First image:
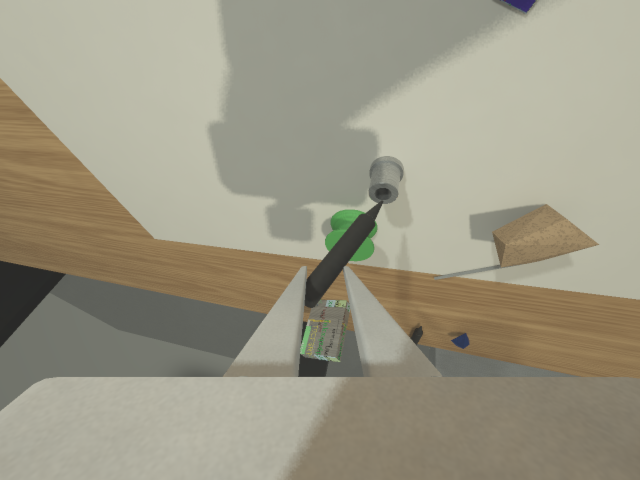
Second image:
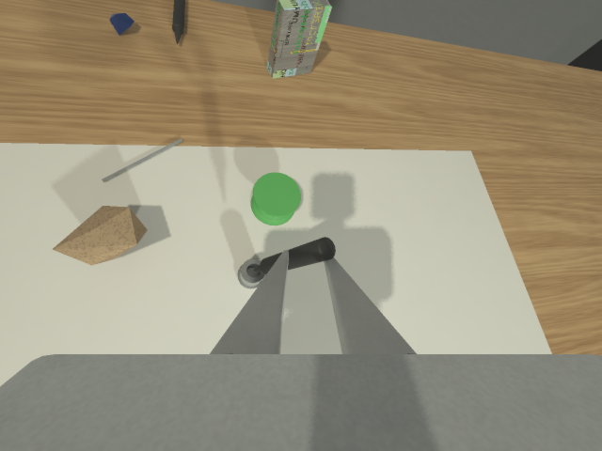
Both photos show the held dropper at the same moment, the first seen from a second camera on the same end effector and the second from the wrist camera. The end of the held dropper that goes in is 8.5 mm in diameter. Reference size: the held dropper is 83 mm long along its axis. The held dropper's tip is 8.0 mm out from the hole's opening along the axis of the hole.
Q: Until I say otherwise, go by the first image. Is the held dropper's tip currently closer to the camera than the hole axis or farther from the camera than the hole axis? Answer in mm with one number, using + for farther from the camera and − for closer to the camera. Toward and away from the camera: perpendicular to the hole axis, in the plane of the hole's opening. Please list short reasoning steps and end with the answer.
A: Leading end at (382, 201), hole at (383, 194)
Gap along the axis ≈ 8.0 mm
Pushed straight in, it lands at (383, 192)
Its miss has a component of 1.3 px closer to the camera
Scale that way ≈ 1.13 px/mm
Offset = 1.3 / 1.13 = 1.2 mm
Answer: -1.2
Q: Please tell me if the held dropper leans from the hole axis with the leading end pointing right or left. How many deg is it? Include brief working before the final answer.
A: Leading end at (382, 201)
50 mm back along its center line: (340, 255)
If it were straight, that would be at (372, 267)
The difference has a component of 33.8 px left
At about 1.86 px/mm, that's 33.8 / 1.86 = 18.2 mm
Its back end leans asin(18.2 / 50) = 21° that way, so its leading end points right
Answer: Right, 21 degrees
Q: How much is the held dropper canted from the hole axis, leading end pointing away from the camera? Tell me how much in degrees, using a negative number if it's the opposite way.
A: 2
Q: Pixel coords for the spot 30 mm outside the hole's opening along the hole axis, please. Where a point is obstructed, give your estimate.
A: (377, 228)
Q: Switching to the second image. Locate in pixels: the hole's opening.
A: (253, 270)
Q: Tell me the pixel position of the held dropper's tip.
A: (254, 270)
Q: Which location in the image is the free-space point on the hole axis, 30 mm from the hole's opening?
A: (257, 263)
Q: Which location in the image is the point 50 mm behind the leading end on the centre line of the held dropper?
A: (291, 259)
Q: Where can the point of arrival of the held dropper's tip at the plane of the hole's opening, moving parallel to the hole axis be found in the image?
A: (253, 271)
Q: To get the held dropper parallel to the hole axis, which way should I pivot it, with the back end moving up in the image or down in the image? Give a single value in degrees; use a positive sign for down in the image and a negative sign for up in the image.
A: 0
